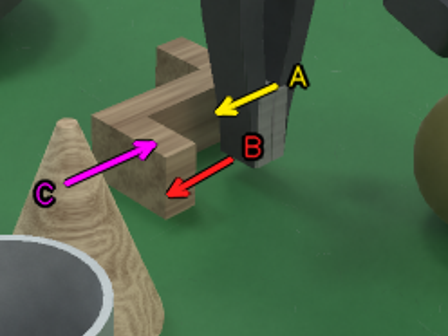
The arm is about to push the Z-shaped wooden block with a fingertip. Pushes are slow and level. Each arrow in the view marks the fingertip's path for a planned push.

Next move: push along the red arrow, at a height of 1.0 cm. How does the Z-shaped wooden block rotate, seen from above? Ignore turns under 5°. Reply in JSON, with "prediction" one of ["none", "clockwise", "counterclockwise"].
{"prediction": "clockwise"}
